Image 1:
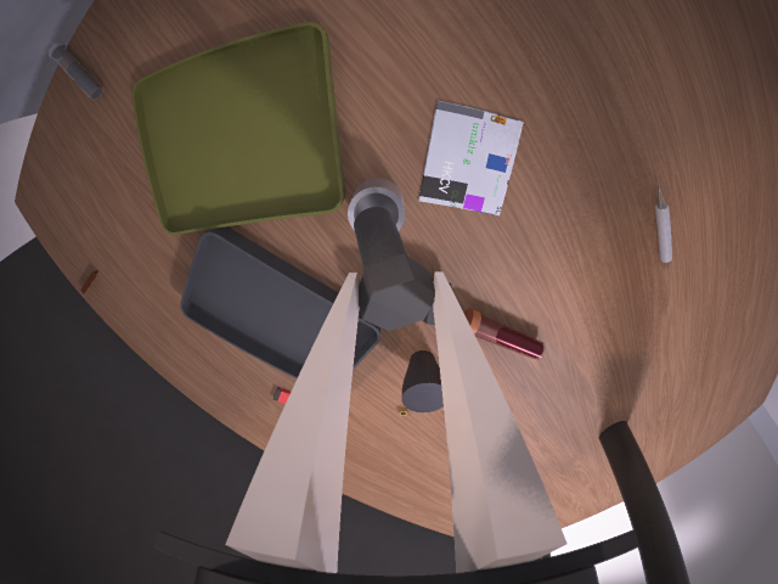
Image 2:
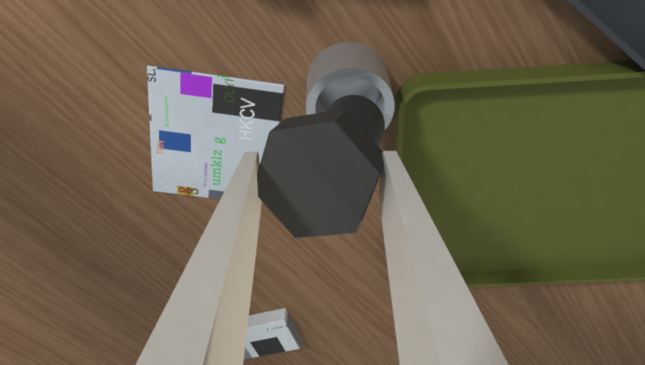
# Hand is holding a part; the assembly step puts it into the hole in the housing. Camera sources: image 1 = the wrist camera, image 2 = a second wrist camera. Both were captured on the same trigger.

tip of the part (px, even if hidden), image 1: [373, 221]
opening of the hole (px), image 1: [376, 214]
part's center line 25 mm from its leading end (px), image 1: [381, 247]
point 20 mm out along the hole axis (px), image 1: [374, 225]
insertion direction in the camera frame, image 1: [0.00, -0.52, 0.85]
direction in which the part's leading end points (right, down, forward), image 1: [-0.23, -0.73, 0.65]
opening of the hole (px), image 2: [350, 109]
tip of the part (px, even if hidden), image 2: [354, 124]
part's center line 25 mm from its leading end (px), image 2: [342, 141]
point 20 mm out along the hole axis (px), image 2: [352, 134]
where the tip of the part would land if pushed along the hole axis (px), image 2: [353, 108]
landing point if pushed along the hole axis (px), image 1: [374, 215]
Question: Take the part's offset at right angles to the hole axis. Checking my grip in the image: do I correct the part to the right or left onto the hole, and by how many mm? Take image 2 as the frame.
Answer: Left, 1.3 mm
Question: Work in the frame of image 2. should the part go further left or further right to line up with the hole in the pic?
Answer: further left
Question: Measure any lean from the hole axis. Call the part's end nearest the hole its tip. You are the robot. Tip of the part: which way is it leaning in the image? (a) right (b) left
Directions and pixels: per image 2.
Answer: a
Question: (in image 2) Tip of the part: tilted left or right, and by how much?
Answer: Right by 11°
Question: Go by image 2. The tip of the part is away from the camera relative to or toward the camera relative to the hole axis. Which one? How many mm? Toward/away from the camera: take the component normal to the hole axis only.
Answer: 0.2 mm toward
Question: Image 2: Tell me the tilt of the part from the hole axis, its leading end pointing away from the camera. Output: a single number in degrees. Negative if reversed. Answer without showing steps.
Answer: 18
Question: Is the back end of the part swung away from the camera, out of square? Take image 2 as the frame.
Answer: No
